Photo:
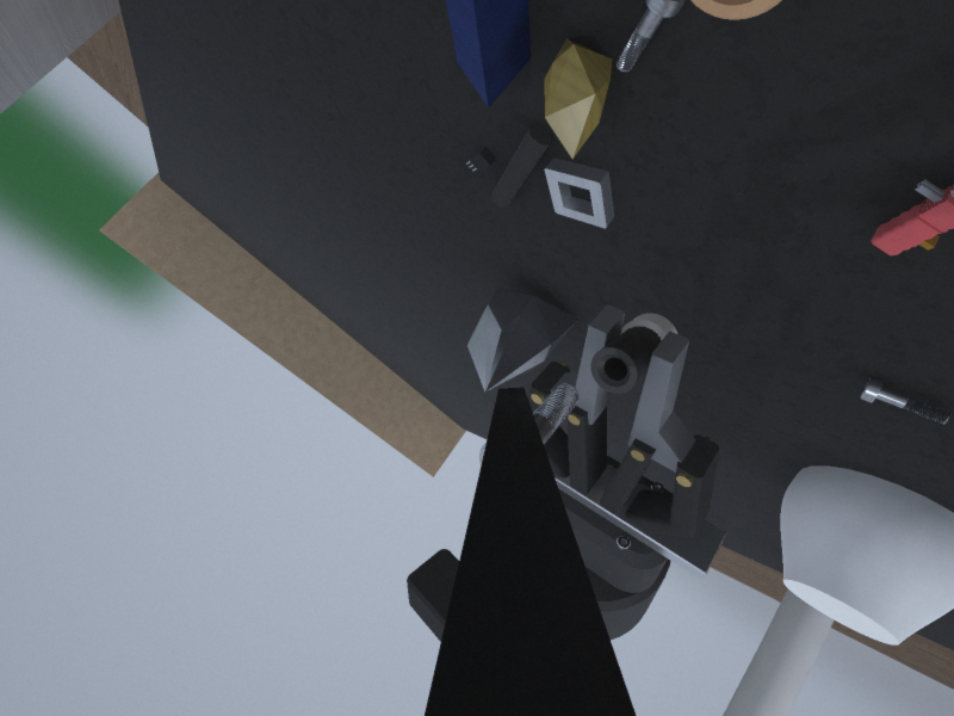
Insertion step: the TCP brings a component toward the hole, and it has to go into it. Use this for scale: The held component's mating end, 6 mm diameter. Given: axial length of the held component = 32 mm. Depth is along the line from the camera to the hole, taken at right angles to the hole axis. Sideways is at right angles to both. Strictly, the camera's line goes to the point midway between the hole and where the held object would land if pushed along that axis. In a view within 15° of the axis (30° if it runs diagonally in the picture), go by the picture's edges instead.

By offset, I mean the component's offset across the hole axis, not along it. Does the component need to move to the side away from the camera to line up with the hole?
Yes
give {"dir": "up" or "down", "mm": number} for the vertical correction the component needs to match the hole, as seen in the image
{"dir": "down", "mm": 3}
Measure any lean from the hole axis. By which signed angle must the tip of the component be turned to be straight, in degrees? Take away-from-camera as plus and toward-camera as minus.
-5°
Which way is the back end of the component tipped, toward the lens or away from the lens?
Toward the lens
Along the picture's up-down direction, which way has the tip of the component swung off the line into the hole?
Upward
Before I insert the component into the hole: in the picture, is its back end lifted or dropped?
Dropped
